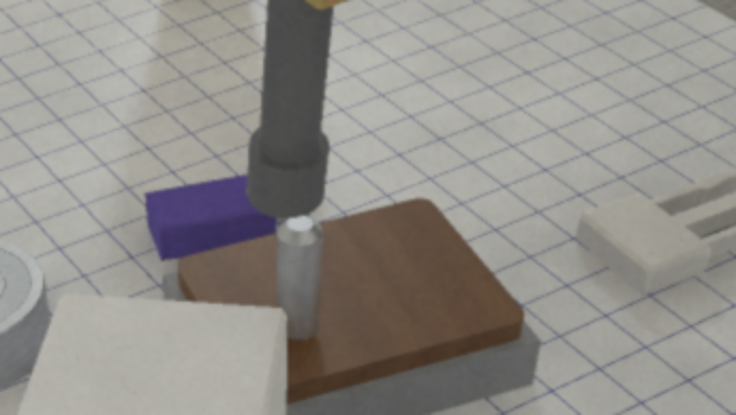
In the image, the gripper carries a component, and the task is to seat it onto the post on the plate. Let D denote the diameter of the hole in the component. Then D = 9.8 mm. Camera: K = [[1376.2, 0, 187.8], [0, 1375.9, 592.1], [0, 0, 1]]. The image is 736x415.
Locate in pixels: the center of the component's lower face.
(285, 193)
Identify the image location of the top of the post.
(300, 223)
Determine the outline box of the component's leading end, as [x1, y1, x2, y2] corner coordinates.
[246, 168, 324, 219]
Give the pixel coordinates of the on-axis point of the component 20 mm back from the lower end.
(292, 104)
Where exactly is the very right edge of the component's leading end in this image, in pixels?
(324, 195)
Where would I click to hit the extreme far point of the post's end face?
(300, 215)
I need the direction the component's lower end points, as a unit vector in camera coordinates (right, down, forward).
[-0.01, 0.57, 0.82]
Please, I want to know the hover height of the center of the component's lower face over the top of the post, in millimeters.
8.2 mm
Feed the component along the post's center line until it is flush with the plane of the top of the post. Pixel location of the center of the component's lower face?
(285, 229)
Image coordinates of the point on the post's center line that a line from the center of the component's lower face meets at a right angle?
(300, 187)
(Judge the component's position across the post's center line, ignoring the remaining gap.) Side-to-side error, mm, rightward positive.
-3.0 mm
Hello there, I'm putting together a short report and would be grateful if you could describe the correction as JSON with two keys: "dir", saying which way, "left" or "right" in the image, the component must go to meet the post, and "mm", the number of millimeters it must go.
{"dir": "right", "mm": 3.0}
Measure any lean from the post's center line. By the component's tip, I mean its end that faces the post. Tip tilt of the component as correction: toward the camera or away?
As correction, the tip should be tilted 5° toward the camera.
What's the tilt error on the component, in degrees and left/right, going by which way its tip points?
3° left
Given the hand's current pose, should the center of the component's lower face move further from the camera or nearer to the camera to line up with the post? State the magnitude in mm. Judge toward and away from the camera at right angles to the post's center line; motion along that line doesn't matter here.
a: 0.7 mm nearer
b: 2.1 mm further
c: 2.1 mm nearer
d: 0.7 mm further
b
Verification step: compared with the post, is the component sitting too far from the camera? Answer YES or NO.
NO
